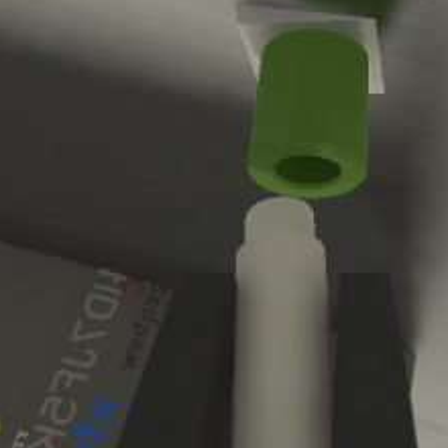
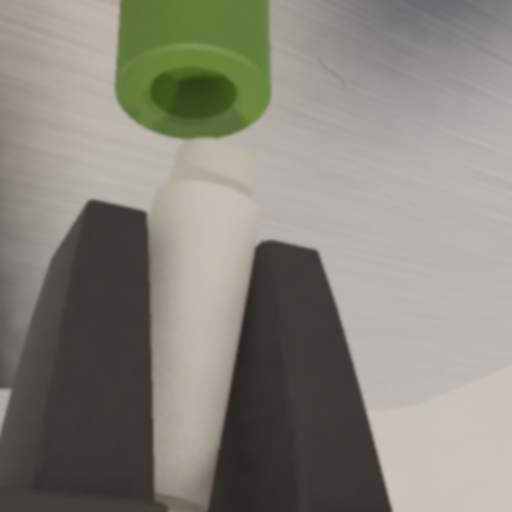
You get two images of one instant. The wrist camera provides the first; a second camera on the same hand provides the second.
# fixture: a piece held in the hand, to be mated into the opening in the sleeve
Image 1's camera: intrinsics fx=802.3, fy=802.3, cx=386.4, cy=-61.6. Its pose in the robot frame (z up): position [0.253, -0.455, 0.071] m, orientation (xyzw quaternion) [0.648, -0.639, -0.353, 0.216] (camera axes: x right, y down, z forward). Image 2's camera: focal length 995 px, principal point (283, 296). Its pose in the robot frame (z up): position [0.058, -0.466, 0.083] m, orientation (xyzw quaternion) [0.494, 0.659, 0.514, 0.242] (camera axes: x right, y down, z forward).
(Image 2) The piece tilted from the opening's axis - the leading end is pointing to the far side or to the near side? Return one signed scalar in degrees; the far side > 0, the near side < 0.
-5
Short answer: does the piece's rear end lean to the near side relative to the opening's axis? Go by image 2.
No
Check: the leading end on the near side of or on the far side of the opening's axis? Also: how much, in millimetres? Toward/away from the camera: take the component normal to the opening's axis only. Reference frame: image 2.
Far side, 2.0 mm
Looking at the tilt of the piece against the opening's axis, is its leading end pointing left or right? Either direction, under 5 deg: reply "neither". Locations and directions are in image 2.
Right
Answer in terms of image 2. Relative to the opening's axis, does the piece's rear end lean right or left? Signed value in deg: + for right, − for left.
-10
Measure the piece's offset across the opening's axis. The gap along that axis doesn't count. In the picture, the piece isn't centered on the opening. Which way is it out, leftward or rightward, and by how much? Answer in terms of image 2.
Rightward, 2.8 mm
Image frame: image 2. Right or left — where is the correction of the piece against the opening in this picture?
Left
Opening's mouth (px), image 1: (307, 173)
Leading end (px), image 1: (279, 215)
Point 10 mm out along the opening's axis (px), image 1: (302, 240)
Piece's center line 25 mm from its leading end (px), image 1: (284, 407)
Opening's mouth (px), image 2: (193, 97)
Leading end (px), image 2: (217, 159)
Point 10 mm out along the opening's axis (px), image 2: (191, 173)
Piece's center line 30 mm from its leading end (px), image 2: (164, 419)
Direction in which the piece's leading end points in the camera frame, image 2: [0.15, -0.92, 0.36]
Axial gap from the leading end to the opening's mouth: 6.7 mm
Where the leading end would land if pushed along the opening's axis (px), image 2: (217, 109)
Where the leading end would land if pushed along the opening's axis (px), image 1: (283, 170)
